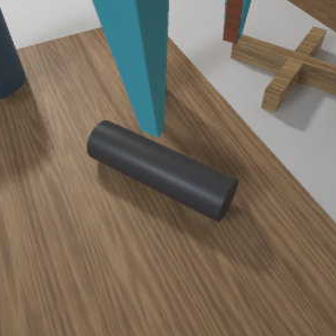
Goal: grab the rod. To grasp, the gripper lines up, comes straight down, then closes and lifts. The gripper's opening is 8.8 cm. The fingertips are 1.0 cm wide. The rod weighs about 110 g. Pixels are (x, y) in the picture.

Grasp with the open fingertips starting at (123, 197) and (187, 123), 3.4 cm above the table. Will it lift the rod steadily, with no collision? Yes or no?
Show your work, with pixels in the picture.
Way in: clear.
The fingers overlap it by 0.2 cm from their tips.
They meet a corner or a slope.
That's too steep for friction to hold.
Answer: No
